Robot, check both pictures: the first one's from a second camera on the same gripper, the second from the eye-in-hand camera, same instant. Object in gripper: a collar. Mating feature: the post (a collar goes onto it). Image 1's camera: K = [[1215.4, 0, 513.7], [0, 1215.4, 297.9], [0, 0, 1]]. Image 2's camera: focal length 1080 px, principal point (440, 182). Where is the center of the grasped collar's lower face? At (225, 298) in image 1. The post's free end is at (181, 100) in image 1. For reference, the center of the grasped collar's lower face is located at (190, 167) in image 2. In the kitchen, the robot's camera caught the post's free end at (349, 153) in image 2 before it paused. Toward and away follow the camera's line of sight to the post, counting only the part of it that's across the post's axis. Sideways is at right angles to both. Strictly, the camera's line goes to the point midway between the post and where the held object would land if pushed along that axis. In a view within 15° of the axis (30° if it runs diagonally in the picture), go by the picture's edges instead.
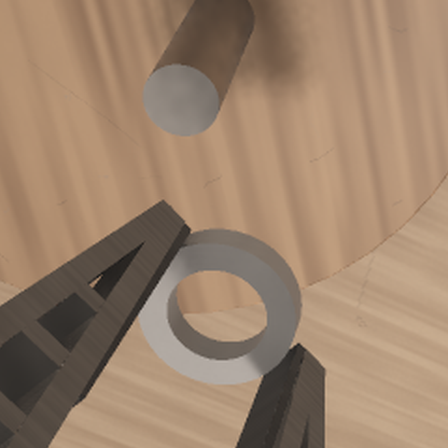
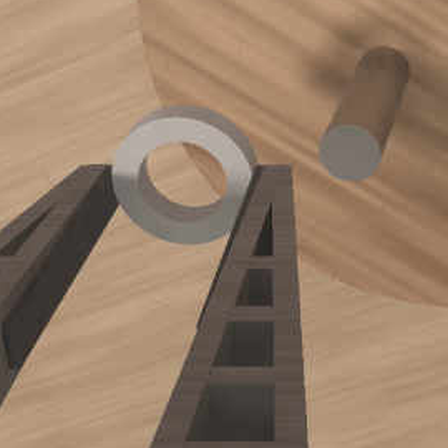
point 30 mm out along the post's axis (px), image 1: (133, 195)
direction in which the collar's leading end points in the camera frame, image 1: [0.00, -0.43, 0.90]
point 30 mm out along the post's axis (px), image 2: (311, 245)
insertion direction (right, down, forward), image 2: [0.09, -0.43, 0.90]
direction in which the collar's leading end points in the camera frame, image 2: [0.00, -0.43, 0.90]
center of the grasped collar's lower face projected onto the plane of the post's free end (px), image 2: (229, 112)
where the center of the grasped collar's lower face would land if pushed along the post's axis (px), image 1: (246, 227)

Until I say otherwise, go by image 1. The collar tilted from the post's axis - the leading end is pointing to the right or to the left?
right

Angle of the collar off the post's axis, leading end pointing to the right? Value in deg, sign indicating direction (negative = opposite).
5

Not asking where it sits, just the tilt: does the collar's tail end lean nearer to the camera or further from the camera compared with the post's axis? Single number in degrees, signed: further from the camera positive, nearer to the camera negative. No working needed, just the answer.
-2

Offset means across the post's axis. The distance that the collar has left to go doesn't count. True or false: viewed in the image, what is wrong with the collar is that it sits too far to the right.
True

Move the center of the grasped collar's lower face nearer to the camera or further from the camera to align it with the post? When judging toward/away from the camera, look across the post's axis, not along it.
nearer
